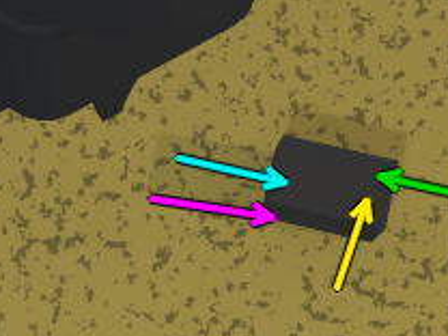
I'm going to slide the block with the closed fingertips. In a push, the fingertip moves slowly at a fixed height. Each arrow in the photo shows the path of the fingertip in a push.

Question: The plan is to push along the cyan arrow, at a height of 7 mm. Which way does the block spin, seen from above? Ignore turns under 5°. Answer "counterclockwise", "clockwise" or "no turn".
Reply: no turn
